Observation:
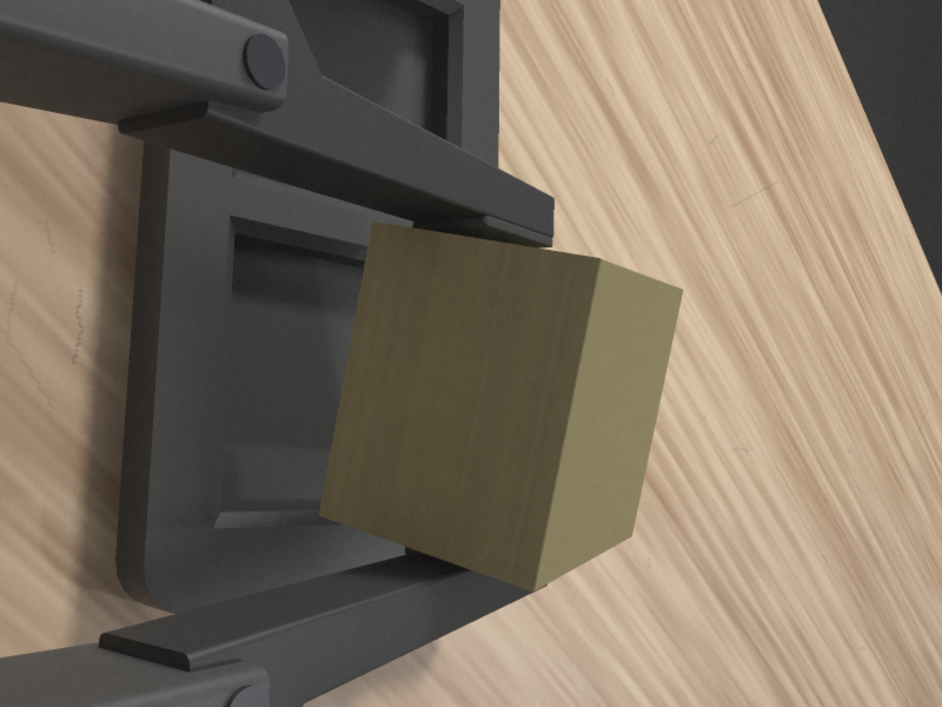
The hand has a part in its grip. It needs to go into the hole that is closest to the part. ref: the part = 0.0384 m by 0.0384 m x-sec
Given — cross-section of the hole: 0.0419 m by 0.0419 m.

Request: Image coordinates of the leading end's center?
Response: (420, 370)
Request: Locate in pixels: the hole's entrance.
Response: (352, 380)
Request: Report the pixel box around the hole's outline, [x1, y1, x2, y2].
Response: [226, 230, 451, 513]
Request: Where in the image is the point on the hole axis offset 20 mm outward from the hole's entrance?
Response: (430, 371)
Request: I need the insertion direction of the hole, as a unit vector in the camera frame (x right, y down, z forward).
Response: [-0.67, 0.09, 0.73]
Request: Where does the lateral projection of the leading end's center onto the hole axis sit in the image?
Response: (423, 372)
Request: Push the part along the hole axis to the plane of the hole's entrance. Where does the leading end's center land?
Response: (349, 379)
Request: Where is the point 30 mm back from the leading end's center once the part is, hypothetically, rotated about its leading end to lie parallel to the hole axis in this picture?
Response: (575, 351)
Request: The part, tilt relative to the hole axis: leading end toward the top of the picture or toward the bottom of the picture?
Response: Up
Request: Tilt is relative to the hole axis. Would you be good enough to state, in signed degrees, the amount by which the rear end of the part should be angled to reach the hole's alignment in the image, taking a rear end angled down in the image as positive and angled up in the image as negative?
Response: -18.2°
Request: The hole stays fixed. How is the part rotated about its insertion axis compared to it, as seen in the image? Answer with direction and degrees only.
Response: counterclockwise 3.5 degrees
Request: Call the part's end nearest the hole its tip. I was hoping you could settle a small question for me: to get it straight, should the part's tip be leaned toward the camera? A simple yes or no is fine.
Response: No
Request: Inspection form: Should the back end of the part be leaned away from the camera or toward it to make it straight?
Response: The back end should be leaned 19.3° toward the camera.
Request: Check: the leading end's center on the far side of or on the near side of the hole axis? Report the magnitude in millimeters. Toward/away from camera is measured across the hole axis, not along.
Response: Near side, 0.5 mm
